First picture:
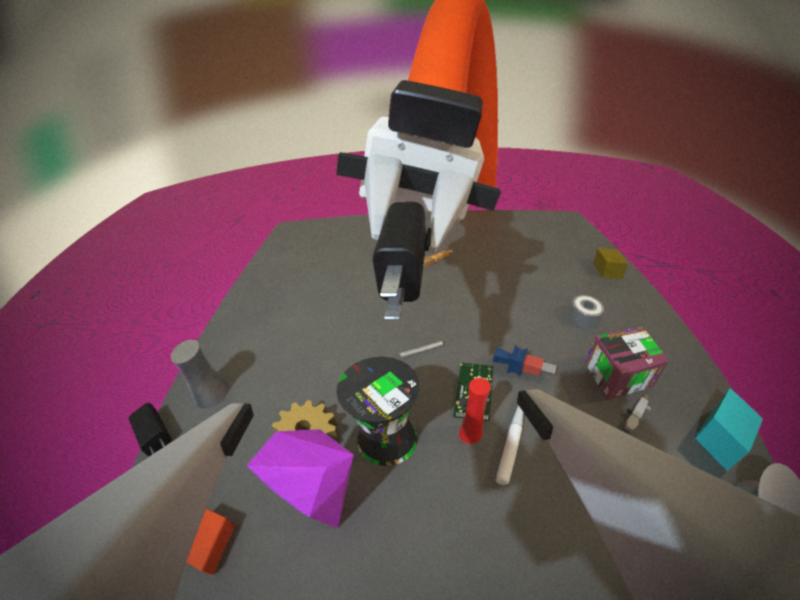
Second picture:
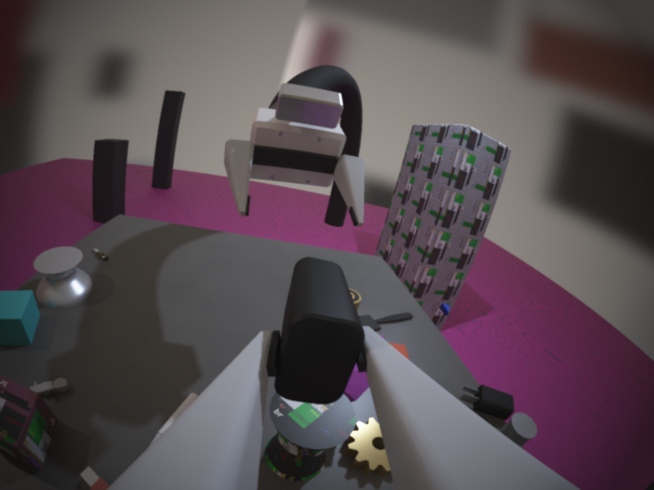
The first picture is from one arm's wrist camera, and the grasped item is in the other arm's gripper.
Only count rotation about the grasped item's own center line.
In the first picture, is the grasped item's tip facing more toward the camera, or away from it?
Toward
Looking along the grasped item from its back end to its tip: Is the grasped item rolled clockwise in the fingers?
Yes
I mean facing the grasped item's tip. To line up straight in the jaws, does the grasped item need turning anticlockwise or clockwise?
Clockwise
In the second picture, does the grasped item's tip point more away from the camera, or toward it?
Away
